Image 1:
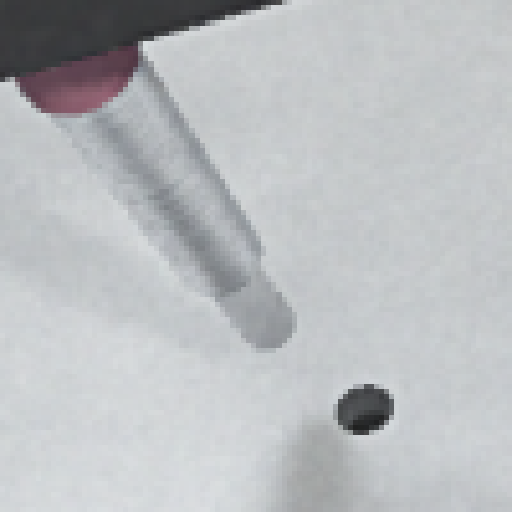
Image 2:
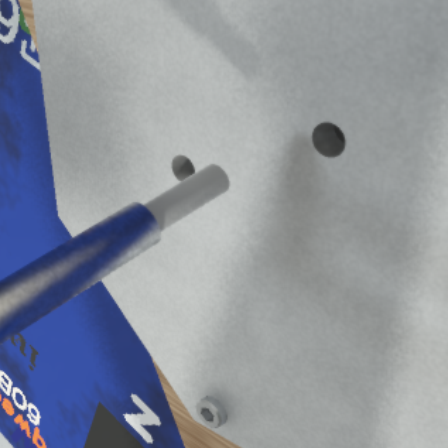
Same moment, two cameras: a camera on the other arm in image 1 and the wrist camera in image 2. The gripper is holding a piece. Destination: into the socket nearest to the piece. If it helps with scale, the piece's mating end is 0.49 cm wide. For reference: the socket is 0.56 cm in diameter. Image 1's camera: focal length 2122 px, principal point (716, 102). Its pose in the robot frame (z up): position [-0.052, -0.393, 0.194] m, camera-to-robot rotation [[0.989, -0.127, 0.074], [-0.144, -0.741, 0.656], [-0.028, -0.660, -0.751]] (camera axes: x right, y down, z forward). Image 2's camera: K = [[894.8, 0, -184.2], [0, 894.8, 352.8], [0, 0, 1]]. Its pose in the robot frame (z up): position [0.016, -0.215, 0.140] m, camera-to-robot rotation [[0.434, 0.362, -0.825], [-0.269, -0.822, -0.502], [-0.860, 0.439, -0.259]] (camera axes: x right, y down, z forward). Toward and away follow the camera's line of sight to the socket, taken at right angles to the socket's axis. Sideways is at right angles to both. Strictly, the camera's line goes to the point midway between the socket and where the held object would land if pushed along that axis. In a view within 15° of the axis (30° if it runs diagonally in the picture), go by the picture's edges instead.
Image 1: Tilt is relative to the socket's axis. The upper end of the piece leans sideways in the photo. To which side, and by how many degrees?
Left, 9°
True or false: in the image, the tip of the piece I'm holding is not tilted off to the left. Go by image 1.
True
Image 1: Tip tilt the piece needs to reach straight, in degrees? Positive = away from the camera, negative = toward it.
-8°
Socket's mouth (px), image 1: (364, 409)
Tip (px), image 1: (269, 327)
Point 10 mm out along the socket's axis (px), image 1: (348, 349)
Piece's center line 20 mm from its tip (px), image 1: (195, 222)
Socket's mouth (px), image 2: (328, 140)
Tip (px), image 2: (218, 177)
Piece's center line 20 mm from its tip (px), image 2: (110, 244)
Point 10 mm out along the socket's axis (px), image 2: (280, 165)
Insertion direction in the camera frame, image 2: [0.86, -0.44, 0.26]
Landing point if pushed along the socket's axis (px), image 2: (293, 138)
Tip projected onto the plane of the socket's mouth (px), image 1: (300, 425)
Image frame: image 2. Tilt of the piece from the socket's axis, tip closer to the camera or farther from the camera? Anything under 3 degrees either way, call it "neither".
Closer
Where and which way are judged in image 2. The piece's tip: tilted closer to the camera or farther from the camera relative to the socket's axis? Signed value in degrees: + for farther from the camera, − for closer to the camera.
-11
